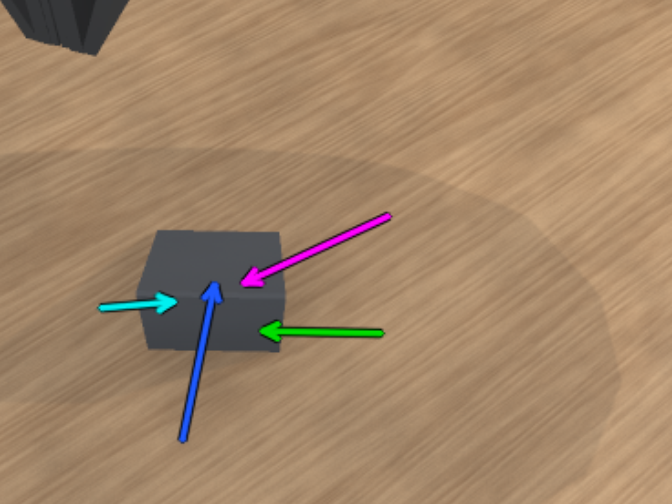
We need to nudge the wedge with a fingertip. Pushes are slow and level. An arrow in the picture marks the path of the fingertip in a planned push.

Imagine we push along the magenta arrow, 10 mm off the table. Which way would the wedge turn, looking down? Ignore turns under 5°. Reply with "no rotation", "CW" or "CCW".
no rotation

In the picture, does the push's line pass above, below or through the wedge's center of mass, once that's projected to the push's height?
Through it

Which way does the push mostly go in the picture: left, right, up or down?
left

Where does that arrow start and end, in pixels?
From (388, 216) to (244, 282)
